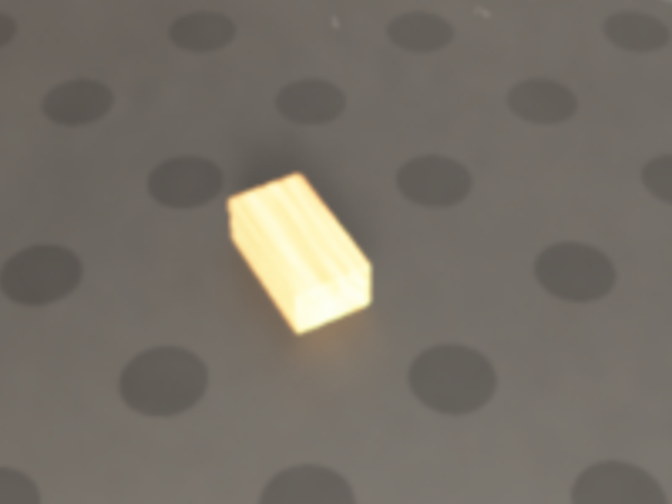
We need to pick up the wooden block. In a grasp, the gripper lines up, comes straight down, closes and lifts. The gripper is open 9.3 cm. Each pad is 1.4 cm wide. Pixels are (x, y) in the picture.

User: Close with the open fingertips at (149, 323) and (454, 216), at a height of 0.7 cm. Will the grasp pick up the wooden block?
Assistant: Yes.
